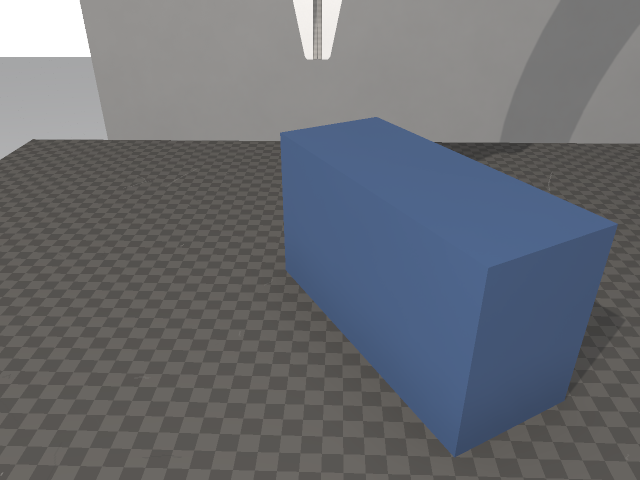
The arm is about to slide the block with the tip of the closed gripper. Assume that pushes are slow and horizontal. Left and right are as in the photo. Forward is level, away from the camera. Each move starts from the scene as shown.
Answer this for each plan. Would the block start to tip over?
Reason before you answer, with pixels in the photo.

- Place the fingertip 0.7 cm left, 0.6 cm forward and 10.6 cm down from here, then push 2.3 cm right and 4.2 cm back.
Center of mass: (407, 253)
Path: (308, 217) to (343, 248)
The push is 1.6 cm up, and the edge of the base is 8.0 cm past the center of mass.
Tipping takes table friction over about 5.0, and most tables have less.
Answer: No

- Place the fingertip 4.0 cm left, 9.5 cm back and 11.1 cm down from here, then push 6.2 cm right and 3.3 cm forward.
Center of mass: (407, 253)
Path: (240, 312) to (354, 277)
The push is 1.1 cm up, and the edge of the base is 3.7 cm past the center of mass.
Tipping takes table friction over about 3.4, and most tables have less.
Answer: No
